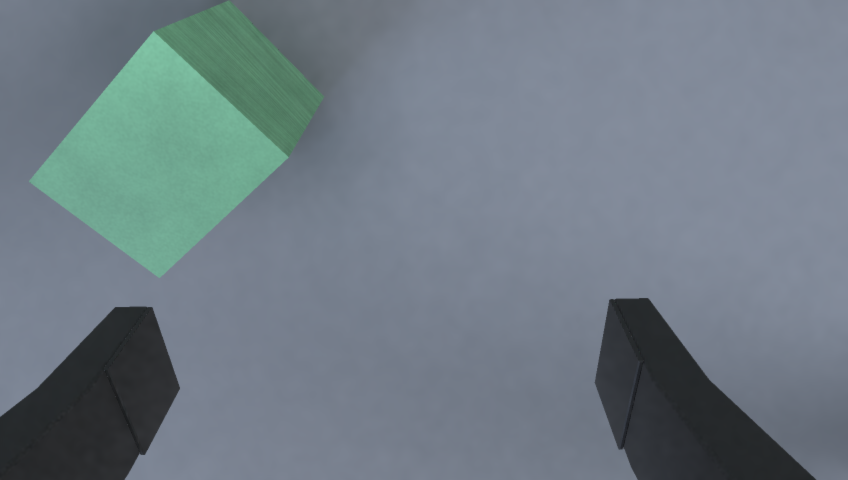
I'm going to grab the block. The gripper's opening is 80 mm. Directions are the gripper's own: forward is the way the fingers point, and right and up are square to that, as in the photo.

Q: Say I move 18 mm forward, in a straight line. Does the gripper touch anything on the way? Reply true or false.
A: false

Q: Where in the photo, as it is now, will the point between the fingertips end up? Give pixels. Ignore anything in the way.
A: [388, 289]
